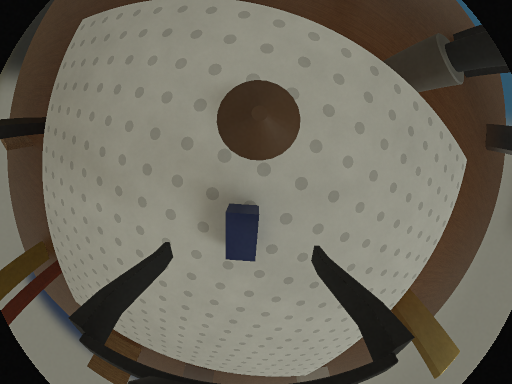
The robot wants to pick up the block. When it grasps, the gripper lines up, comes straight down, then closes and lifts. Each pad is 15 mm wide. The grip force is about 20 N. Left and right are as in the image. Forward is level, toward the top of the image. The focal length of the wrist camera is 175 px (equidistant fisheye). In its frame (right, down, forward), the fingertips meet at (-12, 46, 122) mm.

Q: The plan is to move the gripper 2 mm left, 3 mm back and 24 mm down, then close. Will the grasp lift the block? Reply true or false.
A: true

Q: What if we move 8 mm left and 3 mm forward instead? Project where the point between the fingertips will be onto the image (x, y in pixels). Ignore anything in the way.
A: (228, 251)

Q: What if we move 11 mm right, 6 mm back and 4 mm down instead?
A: (255, 258)
